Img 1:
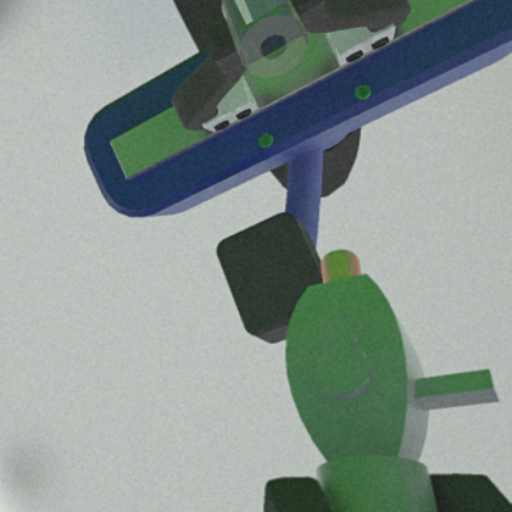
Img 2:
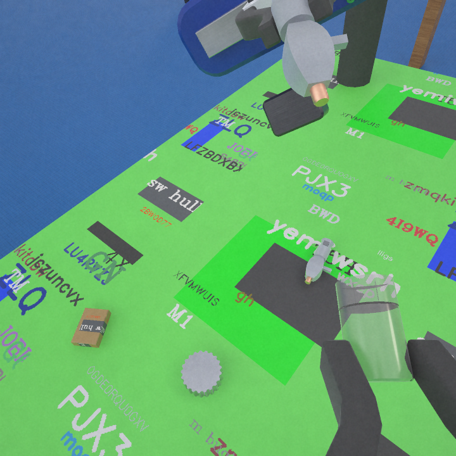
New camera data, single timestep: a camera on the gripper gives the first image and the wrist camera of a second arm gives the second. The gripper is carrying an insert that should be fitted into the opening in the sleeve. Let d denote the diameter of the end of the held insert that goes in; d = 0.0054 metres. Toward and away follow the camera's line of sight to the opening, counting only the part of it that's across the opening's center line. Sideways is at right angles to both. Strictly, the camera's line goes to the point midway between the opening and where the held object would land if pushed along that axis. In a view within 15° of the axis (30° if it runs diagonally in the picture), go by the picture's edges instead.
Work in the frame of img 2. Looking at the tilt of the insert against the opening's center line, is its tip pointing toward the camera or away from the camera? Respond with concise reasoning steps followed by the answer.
Tip at x=321, y=102
30 mm back along its center line: x=298, y=34
If it were straight, that would be at x=312, y=42
The difference has a component of 14.2 px toward the camera
At about 2.32 px/mm, that's 14.2 / 2.32 = 6.1 mm
Its rear end leans asin(6.1 / 30) = 12° that way, so its tip points away from the camera
=> Away
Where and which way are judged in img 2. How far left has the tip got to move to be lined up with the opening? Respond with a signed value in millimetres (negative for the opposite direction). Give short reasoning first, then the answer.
Tip at x=321, y=102, opening at x=363, y=282
Gap along the axis ≈ 63.8 mm
Pushed straight in, it lands at x=348, y=283
Its miss has a component of 14.8 px left
Scale that way ≈ 3.96 px/mm
Offset = 14.8 / 3.96 = 3.7 mm
=> -3.7
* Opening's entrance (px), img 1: x=273, y=47
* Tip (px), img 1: x=339, y=257
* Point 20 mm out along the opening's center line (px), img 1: x=295, y=96
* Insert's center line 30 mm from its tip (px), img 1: x=368, y=455
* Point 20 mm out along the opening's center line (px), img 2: x=352, y=215
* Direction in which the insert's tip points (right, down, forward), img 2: [0.21, 0.94, -0.28]
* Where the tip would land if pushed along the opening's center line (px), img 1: x=256, y=53
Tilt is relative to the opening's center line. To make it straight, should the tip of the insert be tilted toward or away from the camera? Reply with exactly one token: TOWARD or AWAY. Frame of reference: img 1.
AWAY
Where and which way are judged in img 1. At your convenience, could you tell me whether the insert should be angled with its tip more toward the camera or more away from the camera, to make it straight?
Away
